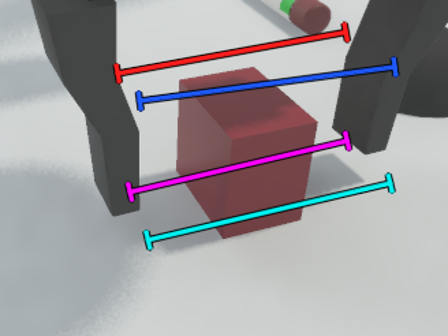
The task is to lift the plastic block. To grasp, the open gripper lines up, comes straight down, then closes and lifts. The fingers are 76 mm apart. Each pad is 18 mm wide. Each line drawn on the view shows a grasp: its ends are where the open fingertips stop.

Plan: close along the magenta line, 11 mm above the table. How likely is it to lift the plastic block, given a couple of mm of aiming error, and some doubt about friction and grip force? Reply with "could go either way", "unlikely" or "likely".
likely
